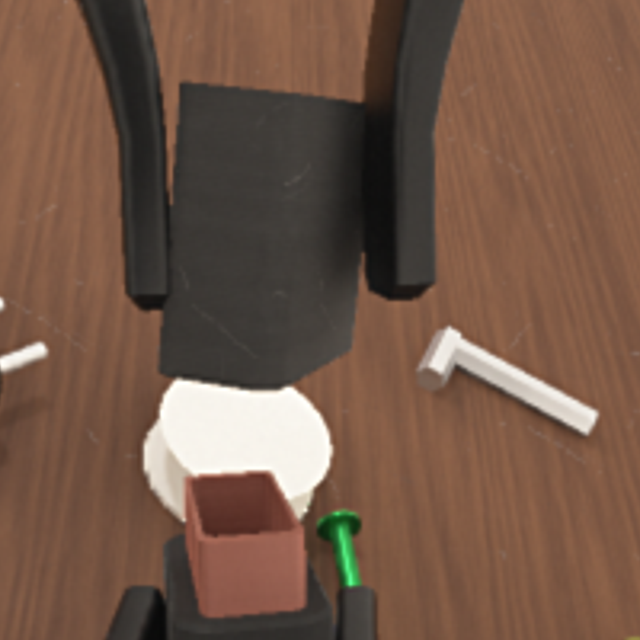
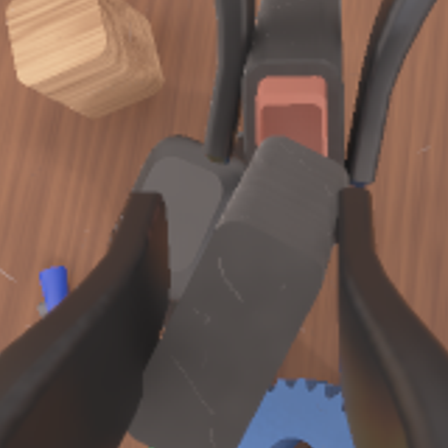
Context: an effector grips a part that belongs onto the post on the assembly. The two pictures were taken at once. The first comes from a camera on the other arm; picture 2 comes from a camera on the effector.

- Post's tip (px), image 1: (238, 502)
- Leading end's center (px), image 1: (262, 360)
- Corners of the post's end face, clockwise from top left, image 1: (182, 475), (271, 469), (306, 534), (198, 543)
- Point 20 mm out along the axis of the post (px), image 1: (233, 329)
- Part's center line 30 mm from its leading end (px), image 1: (286, 97)
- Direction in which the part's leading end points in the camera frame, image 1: [-0.10, 0.98, 0.16]
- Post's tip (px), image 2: (292, 178)
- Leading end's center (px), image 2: (265, 240)
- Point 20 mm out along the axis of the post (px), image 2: (288, 239)
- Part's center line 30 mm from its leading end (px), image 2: (221, 348)
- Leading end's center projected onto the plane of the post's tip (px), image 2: (271, 192)
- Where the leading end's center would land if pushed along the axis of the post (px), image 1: (266, 495)
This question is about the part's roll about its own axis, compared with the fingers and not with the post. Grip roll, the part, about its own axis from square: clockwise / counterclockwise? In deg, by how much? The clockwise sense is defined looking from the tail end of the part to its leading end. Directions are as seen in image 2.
Clockwise, 27°
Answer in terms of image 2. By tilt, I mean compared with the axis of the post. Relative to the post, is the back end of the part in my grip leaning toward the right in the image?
No
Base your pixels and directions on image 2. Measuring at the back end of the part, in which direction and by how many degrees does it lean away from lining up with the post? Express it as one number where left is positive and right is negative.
+7°
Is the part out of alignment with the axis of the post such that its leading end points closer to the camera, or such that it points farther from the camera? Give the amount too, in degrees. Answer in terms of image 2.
Farther, 3°
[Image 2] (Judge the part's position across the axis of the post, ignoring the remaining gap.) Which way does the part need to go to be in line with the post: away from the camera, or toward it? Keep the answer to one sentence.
It needs to go toward the camera.
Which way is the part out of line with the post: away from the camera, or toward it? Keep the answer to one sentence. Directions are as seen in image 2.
It is out of line away from the camera.
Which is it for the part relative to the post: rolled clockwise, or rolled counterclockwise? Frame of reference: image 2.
Clockwise
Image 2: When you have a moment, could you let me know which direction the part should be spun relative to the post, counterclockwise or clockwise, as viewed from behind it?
Counterclockwise
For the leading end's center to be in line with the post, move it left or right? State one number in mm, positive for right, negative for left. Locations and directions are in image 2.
3
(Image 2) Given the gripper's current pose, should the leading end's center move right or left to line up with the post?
Right
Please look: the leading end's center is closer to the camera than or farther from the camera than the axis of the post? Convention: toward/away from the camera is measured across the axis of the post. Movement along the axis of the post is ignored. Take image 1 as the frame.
Farther
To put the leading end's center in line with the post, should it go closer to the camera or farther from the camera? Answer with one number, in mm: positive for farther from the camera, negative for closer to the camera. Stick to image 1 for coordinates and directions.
-3
